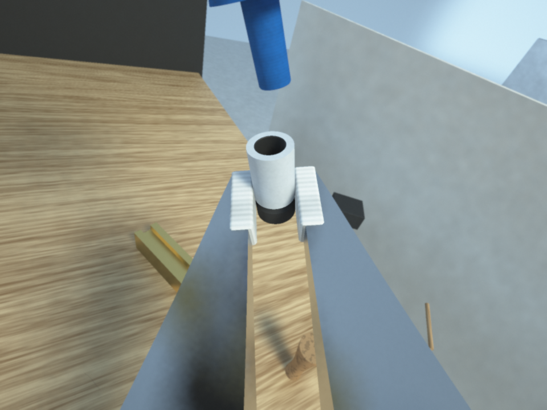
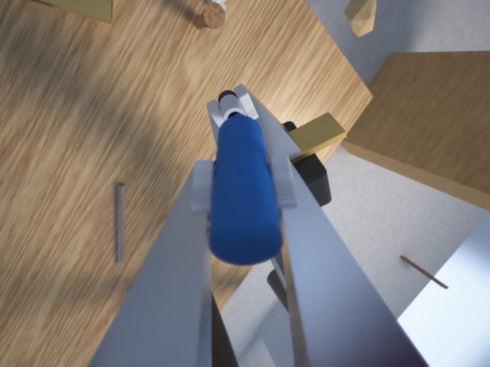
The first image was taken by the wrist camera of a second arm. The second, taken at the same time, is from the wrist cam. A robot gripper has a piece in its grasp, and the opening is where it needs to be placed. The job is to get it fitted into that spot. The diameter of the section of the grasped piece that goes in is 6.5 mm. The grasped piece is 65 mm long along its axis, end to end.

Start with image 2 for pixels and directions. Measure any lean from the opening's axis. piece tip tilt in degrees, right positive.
8
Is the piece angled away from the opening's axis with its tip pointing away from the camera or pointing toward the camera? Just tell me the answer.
away
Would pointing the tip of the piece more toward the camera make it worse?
No
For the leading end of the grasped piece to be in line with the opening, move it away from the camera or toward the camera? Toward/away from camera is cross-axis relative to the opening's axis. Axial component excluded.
away
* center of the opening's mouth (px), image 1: (270, 145)
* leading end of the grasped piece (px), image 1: (275, 84)
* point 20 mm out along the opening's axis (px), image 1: (260, 46)
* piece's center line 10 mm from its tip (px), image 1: (264, 26)
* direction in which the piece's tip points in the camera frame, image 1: [0.19, 0.74, 0.65]
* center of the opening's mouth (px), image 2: (234, 118)
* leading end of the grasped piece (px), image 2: (239, 120)
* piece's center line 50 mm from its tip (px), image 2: (243, 198)
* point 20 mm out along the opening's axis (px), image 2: (243, 140)
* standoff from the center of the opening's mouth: 11.4 mm
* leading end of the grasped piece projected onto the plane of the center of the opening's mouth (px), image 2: (234, 108)
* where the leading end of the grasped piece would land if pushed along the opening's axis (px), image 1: (278, 133)
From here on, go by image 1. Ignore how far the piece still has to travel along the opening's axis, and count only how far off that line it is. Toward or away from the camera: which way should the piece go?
Toward the camera
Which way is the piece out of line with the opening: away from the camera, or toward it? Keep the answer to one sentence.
It is out of line away from the camera.
